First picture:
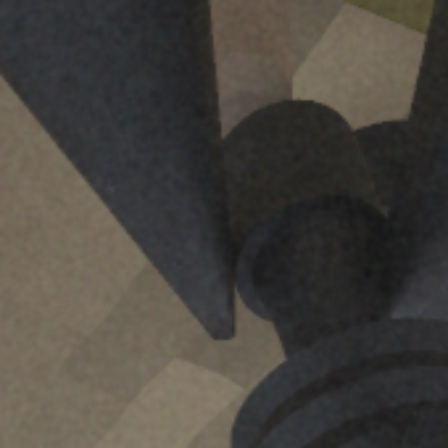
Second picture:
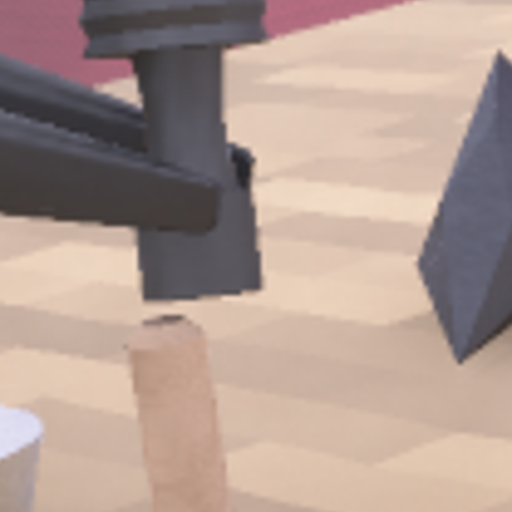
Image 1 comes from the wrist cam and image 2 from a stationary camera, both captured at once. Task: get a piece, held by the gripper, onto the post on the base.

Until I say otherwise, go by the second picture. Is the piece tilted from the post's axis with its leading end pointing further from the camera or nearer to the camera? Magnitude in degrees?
11° nearer
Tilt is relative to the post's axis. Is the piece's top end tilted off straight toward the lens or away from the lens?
Away from the lens, 11 degrees.
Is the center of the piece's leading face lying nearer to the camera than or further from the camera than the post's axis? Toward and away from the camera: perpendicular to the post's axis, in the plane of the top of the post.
further
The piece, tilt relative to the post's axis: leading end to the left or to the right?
left
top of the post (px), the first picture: (242, 118)
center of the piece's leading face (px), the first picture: (283, 171)
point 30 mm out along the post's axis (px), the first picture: (243, 393)
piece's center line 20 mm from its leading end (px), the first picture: (336, 335)
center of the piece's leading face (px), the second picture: (203, 296)
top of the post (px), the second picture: (162, 320)
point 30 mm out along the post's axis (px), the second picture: (121, 68)
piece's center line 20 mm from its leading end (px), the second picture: (185, 126)
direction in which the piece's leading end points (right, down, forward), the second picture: [0.10, 0.99, 0.04]
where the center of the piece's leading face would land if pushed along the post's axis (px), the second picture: (205, 309)
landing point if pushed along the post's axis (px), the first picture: (283, 159)
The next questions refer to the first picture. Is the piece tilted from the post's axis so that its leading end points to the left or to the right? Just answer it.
left
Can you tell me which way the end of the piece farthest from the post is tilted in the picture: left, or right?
Right
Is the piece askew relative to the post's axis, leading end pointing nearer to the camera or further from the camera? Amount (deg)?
1° further
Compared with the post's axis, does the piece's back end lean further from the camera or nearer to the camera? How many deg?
1° nearer
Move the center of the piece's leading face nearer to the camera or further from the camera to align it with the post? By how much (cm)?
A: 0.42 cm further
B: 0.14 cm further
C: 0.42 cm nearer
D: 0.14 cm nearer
C
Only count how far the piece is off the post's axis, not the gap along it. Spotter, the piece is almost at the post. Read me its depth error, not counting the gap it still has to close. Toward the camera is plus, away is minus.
-4.2 mm
